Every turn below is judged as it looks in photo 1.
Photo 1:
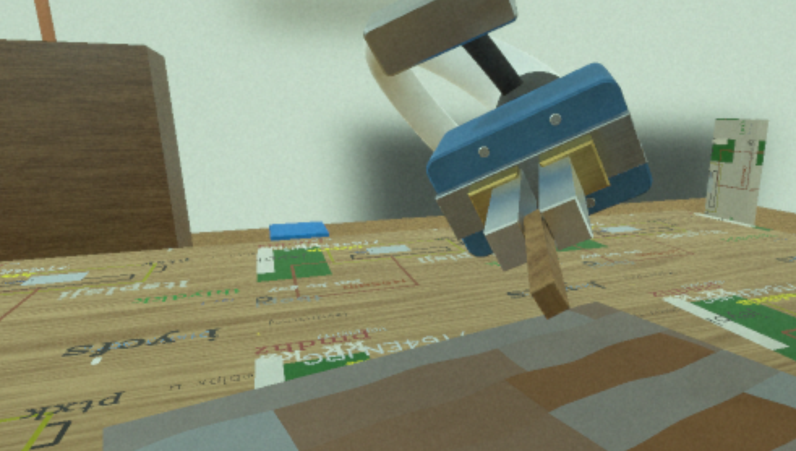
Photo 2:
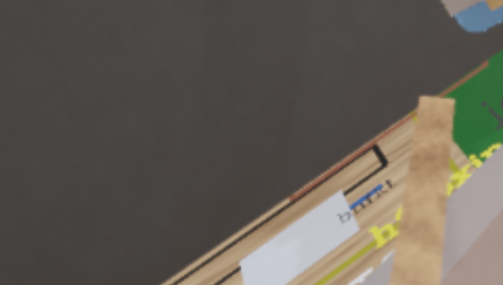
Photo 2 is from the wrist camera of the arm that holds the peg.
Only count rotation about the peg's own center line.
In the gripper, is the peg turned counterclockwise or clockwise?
Counterclockwise
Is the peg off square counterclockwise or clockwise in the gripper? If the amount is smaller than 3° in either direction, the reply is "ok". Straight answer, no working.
Counterclockwise
